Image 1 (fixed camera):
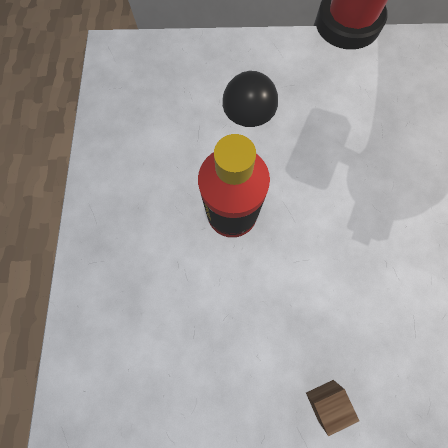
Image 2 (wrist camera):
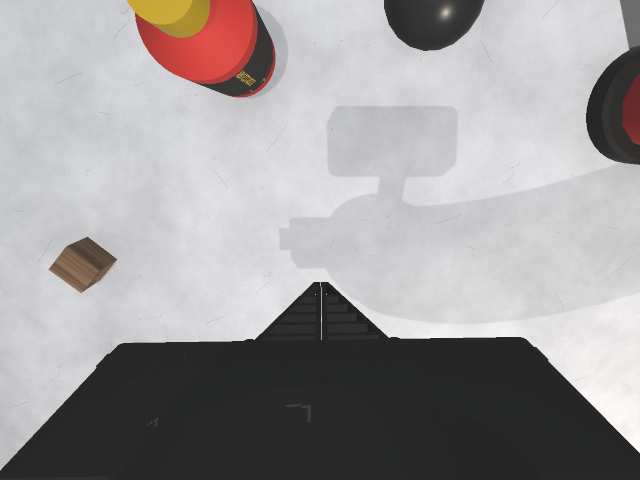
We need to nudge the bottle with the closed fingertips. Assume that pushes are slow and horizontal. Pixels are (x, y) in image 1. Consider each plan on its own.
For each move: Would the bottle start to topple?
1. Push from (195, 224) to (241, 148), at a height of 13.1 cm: Yes.
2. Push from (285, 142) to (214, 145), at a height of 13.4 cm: Yes.
